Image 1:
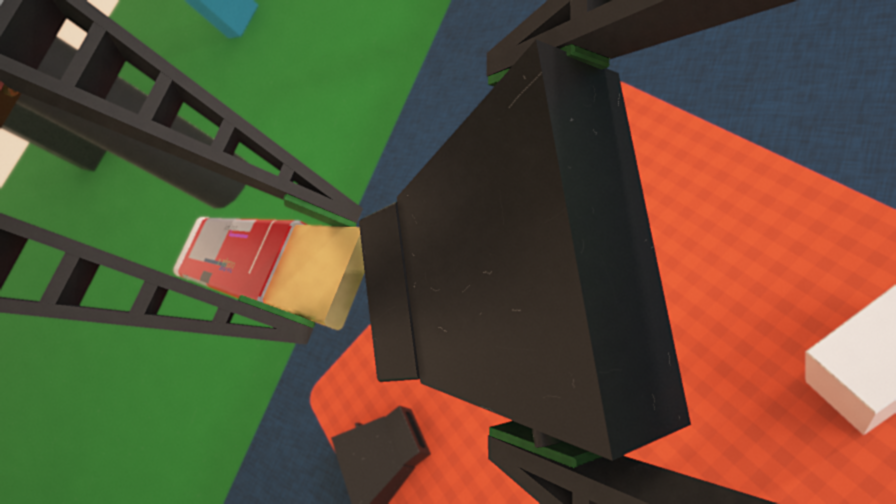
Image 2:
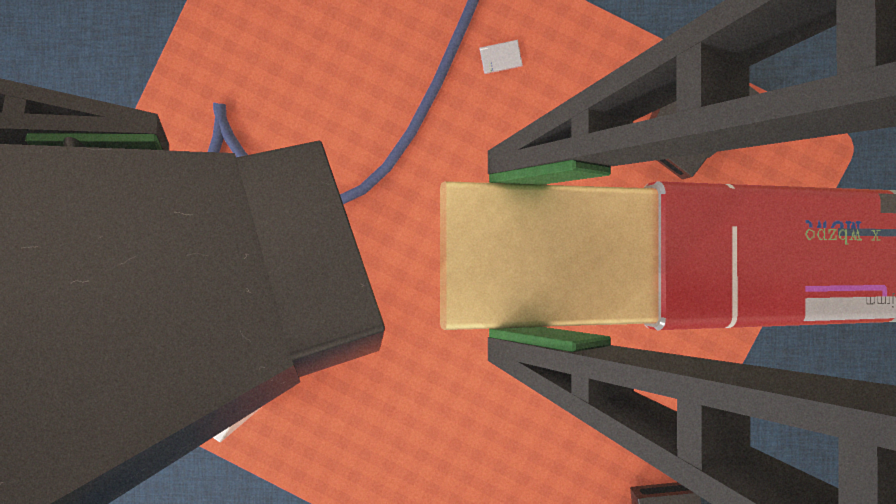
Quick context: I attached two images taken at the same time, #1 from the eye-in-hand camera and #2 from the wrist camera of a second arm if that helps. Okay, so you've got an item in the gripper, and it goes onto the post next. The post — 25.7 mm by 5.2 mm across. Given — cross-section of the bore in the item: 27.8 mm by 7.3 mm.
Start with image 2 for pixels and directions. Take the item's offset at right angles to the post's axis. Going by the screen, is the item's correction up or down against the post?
The correction is down on the screen.

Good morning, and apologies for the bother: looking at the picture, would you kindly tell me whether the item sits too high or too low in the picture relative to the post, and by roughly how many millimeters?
Too high, by 1.7 mm

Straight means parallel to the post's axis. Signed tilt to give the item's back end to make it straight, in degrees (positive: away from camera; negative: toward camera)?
+4°

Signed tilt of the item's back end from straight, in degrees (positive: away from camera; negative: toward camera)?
-4°

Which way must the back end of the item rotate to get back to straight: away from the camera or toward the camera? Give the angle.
Away from the camera, 4°

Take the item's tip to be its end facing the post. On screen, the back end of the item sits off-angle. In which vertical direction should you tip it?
Up

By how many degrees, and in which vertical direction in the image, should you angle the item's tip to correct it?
15° down

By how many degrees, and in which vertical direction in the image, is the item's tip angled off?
15° up

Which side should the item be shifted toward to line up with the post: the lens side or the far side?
the lens side
